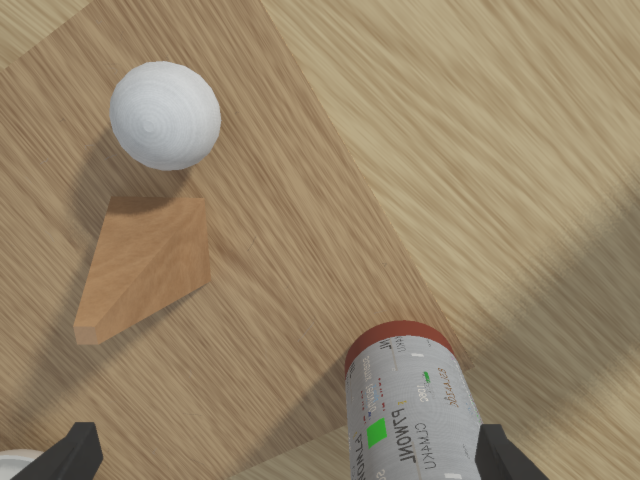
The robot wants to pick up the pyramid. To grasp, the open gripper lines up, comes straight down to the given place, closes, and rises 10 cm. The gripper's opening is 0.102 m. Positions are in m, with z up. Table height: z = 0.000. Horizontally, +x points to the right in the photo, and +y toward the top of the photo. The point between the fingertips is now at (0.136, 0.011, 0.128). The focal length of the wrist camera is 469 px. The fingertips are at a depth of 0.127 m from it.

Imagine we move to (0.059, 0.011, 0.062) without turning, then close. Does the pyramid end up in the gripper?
Yes.

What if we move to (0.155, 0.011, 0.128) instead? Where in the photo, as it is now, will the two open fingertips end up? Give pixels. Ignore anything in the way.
(169, 440) and (547, 442)

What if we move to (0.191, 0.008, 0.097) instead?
(305, 377) and (612, 378)

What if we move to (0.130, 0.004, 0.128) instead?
(82, 458) and (450, 460)

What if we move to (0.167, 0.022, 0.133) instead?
(206, 424) and (611, 426)

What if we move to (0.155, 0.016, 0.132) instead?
(160, 436) and (554, 438)

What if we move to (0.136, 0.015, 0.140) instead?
(75, 466) and (494, 469)

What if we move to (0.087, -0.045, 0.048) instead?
(93, 395) and (307, 396)
